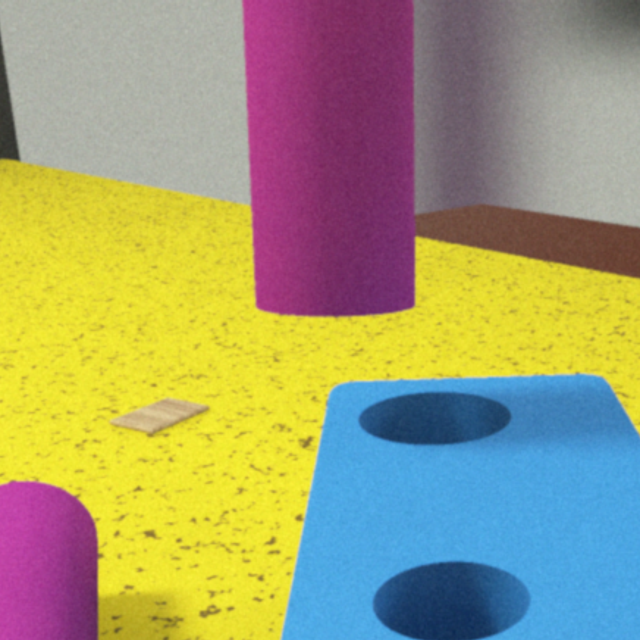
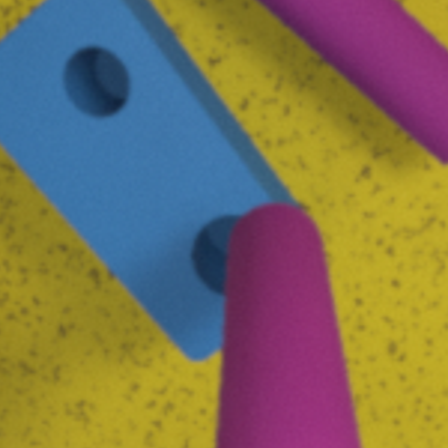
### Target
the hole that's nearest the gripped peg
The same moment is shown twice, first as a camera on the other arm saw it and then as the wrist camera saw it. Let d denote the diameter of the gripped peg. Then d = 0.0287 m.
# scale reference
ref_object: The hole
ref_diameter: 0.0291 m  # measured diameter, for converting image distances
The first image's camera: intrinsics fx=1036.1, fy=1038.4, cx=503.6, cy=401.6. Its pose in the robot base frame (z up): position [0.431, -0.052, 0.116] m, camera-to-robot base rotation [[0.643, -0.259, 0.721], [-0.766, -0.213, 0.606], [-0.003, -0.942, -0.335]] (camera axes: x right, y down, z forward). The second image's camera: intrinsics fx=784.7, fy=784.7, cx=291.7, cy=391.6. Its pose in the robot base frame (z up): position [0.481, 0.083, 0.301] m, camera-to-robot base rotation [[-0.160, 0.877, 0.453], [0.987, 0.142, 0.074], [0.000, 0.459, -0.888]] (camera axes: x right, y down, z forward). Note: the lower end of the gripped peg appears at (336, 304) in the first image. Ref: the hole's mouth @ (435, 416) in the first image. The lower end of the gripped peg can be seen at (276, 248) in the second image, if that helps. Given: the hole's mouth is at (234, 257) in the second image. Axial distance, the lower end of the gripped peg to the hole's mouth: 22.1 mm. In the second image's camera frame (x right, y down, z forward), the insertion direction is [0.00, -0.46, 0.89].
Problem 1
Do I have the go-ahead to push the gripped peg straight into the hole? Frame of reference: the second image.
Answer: No. Tilt the gripped peg's rear end 3.2° left and 5.3° closer to the camera, pivoting on its tip. Shift the gripped peg 12.6 mm left and 12.0 mm farther from the camera. Then push it straight in.
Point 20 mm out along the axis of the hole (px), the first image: (432, 314)
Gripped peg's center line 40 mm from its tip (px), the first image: (330, 74)
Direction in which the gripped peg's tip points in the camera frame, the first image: [-0.01, 0.97, 0.23]
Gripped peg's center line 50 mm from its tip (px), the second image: (280, 326)
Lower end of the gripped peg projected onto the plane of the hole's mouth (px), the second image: (277, 228)
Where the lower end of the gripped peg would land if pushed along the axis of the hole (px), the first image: (343, 419)
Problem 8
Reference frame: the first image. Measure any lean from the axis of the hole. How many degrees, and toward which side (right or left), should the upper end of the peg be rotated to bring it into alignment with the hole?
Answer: 1.7° to the left
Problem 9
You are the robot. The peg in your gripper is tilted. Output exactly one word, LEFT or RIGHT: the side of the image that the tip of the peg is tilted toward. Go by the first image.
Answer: LEFT
